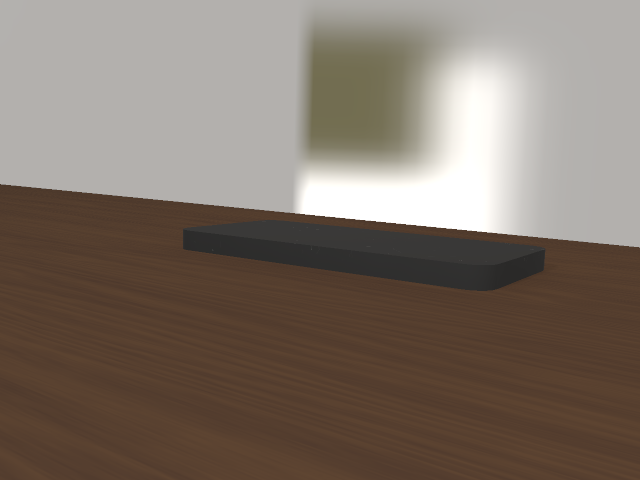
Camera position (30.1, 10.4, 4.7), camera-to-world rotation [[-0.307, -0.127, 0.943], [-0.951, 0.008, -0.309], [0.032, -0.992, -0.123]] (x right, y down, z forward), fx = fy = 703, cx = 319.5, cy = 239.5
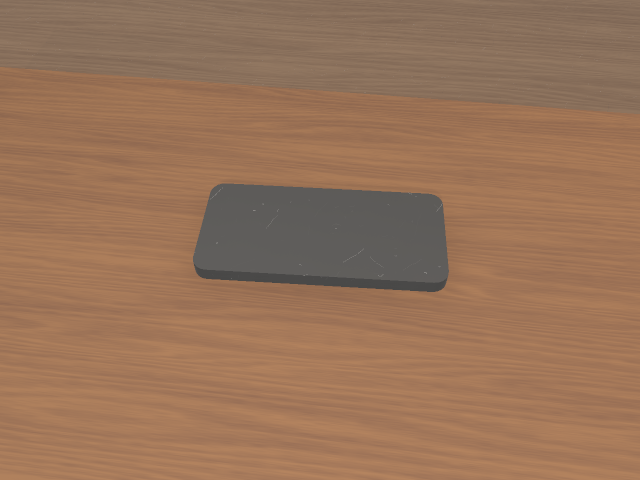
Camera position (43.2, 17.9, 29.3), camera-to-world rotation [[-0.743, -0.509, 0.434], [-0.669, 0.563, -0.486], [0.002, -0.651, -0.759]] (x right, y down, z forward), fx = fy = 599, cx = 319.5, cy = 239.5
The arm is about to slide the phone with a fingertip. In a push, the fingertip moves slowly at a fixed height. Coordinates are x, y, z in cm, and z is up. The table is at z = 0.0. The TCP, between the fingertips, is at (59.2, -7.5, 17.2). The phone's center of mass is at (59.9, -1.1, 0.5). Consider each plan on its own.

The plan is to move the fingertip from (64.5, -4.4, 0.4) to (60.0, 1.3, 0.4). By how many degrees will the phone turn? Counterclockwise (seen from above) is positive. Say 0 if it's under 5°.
31

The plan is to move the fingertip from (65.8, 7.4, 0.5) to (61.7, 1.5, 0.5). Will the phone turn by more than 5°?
No.

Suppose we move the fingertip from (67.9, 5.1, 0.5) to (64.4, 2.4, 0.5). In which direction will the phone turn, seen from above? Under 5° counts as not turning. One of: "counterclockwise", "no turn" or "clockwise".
no turn

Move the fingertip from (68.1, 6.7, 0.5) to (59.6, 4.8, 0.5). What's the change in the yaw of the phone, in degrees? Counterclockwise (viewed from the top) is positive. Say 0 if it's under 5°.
25

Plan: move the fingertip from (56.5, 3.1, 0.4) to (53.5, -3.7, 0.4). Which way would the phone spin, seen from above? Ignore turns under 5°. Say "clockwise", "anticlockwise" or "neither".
anticlockwise

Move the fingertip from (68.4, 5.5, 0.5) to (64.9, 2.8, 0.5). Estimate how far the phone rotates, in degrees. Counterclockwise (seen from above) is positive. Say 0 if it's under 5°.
0

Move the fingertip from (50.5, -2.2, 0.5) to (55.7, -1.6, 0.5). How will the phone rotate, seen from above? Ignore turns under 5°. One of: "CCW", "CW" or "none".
CCW

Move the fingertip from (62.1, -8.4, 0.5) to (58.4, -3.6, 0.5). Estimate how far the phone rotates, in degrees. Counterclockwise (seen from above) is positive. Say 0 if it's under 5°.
-19

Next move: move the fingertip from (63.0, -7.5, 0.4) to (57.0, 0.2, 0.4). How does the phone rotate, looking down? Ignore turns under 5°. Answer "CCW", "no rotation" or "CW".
CW
